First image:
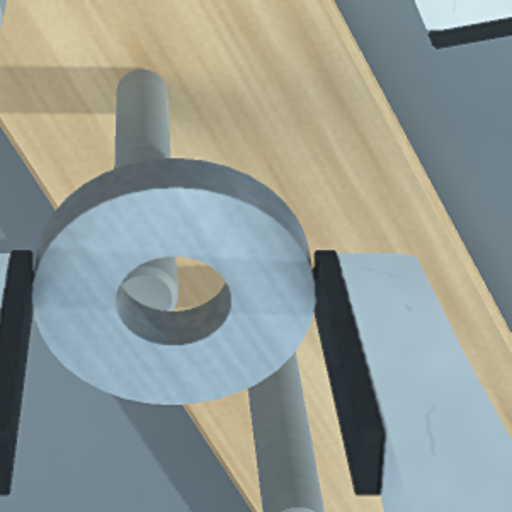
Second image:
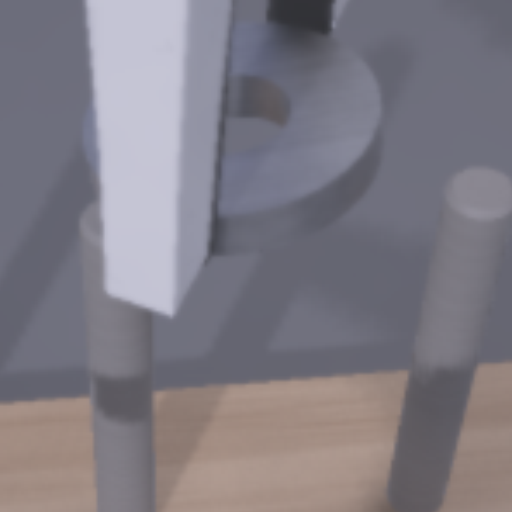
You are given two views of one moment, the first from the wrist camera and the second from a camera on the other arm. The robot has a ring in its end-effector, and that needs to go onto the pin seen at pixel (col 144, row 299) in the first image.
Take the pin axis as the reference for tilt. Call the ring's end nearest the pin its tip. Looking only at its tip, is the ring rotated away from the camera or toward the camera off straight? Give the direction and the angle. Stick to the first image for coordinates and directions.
Toward the camera, 9°
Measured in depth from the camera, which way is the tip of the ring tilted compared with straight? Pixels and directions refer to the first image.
Toward the camera
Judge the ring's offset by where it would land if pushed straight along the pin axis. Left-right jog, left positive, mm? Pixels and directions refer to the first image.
2.6 mm
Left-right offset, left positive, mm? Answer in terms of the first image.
-2.6 mm
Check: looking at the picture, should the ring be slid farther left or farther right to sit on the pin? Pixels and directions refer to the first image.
Farther left
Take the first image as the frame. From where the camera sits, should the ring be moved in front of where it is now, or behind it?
behind
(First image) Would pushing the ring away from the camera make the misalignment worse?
No
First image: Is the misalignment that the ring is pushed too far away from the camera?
No
